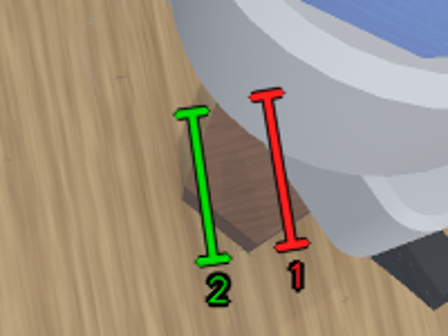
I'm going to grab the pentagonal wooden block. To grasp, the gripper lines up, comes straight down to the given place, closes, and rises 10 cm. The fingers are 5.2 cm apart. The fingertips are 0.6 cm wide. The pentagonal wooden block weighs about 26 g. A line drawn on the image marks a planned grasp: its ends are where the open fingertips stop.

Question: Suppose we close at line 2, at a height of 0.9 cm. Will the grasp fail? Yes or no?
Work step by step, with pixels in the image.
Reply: Open fingertips: (191, 112) and (213, 260)
Way in: clear.
The fingers overlap it by 1.9 cm from their tips.
They meet a corner or a slope.
That's too steep for friction to hold.
Answer: Yes
